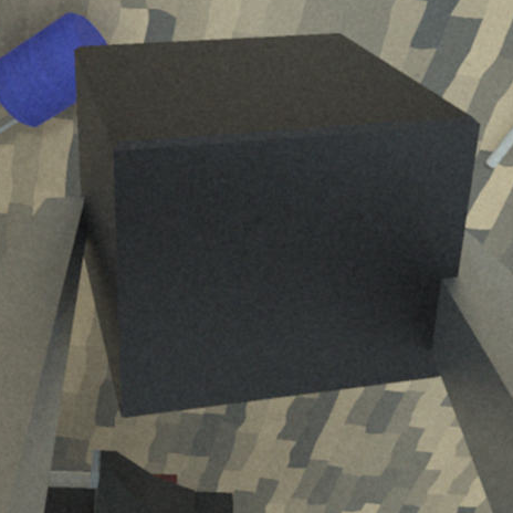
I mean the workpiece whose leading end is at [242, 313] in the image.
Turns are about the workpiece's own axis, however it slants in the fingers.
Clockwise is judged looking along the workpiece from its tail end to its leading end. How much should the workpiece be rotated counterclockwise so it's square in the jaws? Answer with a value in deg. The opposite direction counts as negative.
-12
